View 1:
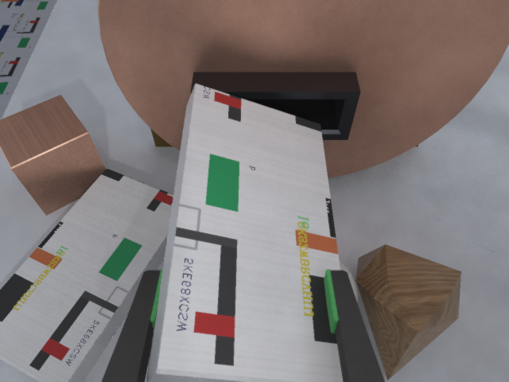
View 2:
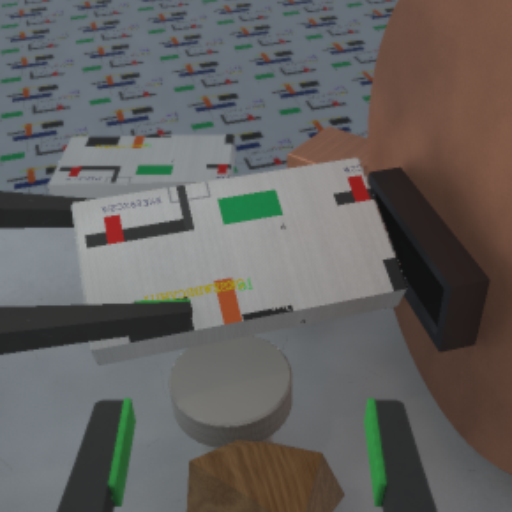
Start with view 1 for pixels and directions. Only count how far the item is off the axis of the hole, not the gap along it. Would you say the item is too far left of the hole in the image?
Yes

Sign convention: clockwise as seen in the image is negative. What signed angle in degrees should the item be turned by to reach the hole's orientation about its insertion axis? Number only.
23

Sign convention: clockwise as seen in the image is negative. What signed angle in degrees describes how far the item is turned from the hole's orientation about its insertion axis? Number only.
-23

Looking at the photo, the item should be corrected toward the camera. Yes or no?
No

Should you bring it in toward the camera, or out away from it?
Out away from it

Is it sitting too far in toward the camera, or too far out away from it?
Too far in toward the camera

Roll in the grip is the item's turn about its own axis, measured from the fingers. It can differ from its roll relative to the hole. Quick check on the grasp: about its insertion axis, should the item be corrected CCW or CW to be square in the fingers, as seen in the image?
CCW

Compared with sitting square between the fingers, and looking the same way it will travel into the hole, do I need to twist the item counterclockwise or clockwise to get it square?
counterclockwise

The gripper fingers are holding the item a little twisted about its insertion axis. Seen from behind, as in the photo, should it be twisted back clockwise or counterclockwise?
Counterclockwise
